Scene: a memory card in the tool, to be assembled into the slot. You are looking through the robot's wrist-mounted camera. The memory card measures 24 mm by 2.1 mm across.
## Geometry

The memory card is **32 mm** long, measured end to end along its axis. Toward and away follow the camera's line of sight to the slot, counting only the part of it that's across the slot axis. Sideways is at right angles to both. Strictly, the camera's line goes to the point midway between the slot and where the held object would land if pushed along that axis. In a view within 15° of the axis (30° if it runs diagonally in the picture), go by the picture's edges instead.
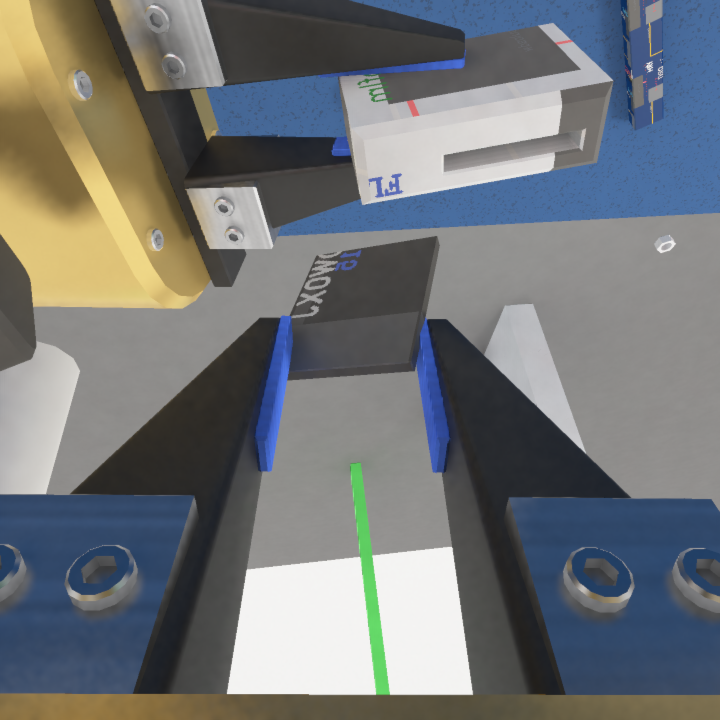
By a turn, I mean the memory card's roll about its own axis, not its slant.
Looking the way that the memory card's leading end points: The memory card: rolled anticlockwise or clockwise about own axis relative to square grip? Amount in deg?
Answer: anticlockwise, 19 degrees
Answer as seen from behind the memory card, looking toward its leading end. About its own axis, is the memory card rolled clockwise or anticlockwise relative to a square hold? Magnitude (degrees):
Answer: anticlockwise, 19 degrees
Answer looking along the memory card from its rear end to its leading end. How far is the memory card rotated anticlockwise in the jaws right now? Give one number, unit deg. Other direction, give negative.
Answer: 19
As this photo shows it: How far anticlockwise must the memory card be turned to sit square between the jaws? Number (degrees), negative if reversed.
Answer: -19
